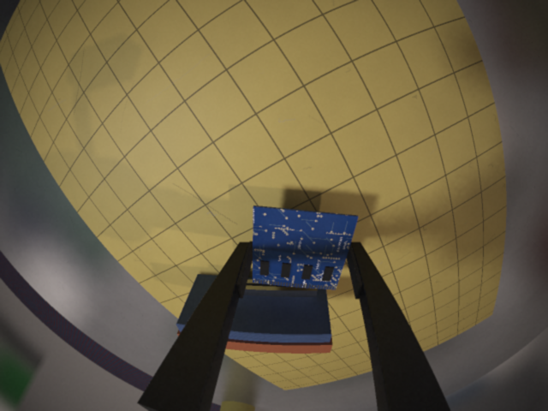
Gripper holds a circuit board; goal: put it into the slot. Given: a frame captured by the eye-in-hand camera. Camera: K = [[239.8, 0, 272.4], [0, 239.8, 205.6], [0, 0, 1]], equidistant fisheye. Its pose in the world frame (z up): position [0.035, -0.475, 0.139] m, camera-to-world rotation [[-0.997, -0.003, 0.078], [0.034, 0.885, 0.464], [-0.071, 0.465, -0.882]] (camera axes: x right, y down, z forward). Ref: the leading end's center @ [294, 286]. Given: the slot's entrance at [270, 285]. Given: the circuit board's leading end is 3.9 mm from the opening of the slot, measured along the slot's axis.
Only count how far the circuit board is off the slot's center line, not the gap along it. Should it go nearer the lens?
No
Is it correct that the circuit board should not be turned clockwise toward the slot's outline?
Yes
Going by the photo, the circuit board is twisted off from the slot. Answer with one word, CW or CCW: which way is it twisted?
CW
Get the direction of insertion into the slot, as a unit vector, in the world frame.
[0.00, 1.00, 0.00]
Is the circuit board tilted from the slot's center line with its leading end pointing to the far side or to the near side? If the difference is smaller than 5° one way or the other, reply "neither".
neither
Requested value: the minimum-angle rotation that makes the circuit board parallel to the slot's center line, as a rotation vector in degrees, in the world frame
[2, 0, 5]
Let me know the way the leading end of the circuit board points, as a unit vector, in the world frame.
[0.09, 1.00, -0.04]
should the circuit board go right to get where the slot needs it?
no
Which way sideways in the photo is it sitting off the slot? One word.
right
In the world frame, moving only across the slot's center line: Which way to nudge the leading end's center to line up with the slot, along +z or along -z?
-z
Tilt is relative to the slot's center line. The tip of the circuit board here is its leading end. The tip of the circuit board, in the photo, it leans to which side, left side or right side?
left
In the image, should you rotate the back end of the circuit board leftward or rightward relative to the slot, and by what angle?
Leftward, 5°
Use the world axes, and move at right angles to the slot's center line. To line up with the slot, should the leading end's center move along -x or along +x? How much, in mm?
17.5 mm +x
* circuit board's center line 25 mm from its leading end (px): [298, 260]
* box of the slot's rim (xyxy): [231, 282, 310, 286]
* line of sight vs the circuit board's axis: 41°
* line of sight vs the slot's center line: 44°
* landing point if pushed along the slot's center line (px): [294, 289]
